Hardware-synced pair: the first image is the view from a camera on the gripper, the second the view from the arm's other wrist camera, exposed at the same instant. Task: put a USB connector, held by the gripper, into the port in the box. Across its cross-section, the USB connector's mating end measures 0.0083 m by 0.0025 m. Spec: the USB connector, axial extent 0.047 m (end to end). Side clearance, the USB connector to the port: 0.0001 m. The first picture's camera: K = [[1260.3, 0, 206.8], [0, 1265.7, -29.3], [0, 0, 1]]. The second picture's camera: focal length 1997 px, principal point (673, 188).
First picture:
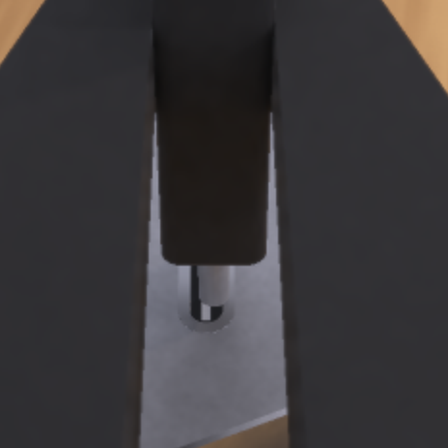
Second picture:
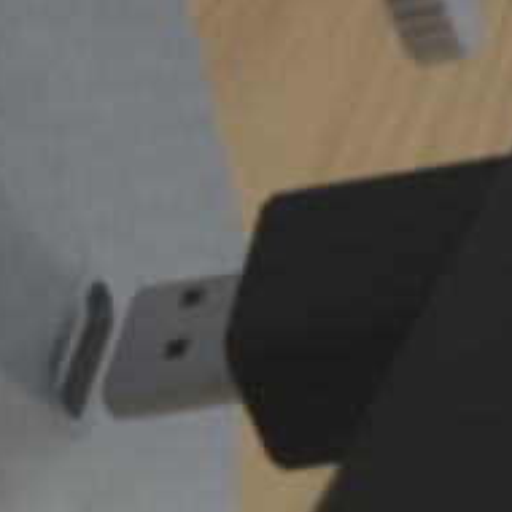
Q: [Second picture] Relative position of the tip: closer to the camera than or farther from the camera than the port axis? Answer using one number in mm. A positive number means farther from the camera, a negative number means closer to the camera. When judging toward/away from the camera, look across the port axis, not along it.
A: 0
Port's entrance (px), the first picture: (206, 281)
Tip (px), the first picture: (213, 268)
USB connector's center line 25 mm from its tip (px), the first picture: (213, 36)
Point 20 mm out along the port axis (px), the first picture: (204, 105)
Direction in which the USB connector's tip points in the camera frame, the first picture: [0.01, 0.81, 0.59]
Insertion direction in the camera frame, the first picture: [0.01, 0.81, 0.59]
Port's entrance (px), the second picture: (86, 347)
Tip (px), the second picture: (126, 353)
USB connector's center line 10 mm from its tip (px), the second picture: (331, 320)
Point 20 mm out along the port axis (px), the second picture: (501, 281)
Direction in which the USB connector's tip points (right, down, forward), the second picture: [-0.98, 0.16, 0.12]
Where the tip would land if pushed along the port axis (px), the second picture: (90, 359)
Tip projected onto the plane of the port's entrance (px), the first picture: (213, 282)
